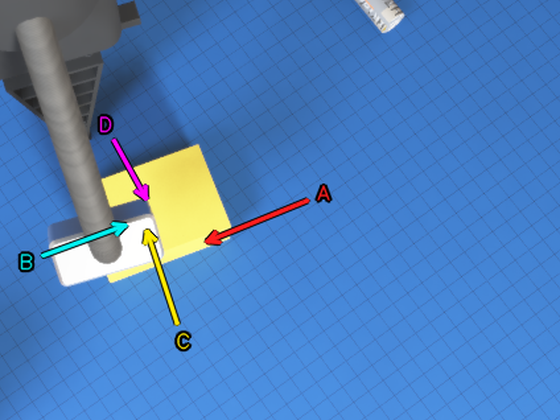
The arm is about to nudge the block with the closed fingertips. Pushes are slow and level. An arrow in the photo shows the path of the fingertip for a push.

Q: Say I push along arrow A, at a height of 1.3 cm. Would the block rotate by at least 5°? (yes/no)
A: yes
